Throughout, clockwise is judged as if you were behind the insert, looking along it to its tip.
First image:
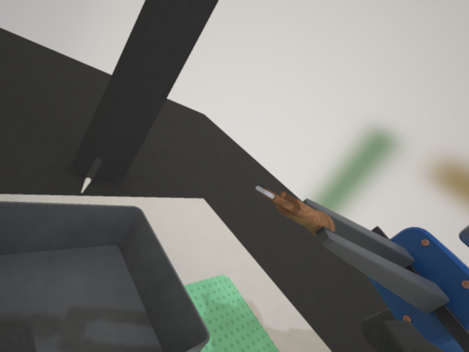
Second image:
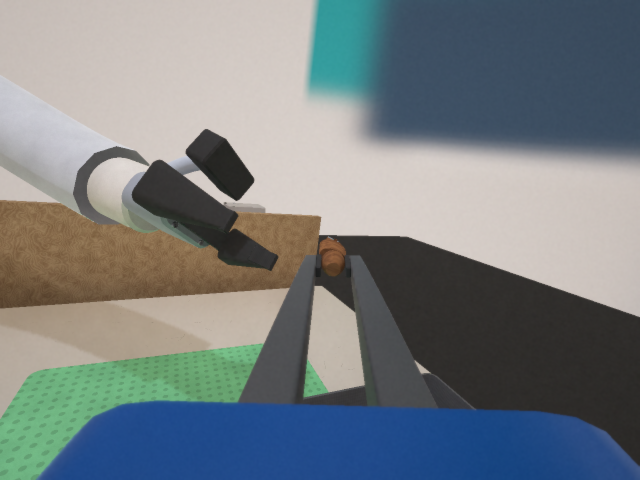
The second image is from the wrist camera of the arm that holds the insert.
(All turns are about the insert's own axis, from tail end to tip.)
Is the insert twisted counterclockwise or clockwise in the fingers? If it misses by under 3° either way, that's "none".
Clockwise
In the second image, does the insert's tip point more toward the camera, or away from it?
Away
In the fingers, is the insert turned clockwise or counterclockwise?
Clockwise
